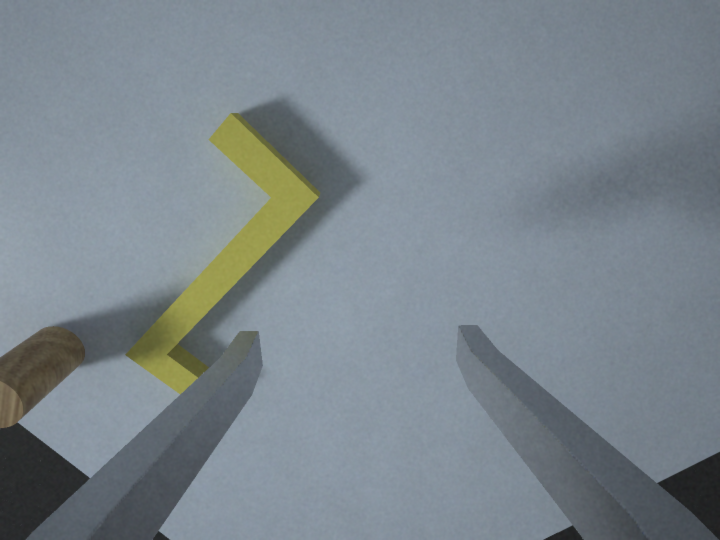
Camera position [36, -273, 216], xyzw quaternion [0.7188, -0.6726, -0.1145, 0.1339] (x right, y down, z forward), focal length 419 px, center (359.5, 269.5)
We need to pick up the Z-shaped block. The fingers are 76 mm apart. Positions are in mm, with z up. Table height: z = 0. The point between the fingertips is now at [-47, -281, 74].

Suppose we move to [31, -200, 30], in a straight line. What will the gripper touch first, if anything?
Nothing

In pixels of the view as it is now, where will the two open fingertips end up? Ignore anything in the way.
[84, 119] and [267, 114]
